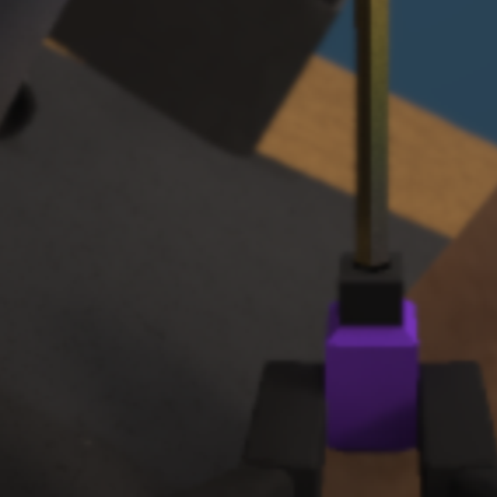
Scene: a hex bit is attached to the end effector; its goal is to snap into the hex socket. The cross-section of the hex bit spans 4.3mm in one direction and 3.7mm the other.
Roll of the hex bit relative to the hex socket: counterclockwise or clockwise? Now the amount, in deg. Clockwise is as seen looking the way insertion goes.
Unclear from this view: somewhere between 25° clockwise and 19° counterclockwise. A closer look or another angle would help.
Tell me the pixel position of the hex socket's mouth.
(371, 264)
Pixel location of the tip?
(371, 260)
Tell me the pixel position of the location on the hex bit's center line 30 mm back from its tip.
(371, 5)
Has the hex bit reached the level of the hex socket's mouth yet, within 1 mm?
yes
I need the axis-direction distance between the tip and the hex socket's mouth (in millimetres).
0.5 mm
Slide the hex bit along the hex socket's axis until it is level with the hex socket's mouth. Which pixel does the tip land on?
(371, 264)
